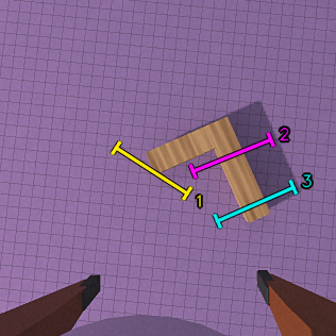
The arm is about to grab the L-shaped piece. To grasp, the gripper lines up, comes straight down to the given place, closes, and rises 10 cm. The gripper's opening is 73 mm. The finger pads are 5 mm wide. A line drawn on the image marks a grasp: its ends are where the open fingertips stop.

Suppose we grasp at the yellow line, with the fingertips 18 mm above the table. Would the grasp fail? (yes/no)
yes
